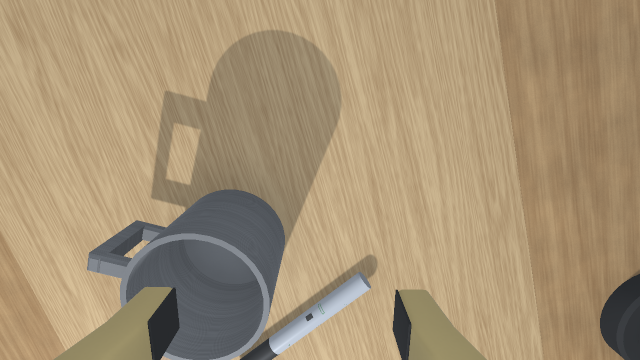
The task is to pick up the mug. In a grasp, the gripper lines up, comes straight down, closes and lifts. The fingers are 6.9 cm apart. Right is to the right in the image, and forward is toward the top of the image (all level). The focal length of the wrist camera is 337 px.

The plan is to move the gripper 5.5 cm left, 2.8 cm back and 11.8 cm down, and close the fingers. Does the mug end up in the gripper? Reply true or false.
false

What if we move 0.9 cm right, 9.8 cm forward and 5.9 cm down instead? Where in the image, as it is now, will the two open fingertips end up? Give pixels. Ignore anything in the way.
[232, 16] and [397, 18]

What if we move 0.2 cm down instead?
[180, 304] and [392, 306]

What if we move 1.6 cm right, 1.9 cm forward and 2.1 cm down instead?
[239, 226] and [427, 228]

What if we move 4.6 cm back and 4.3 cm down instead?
[225, 337] and [369, 338]
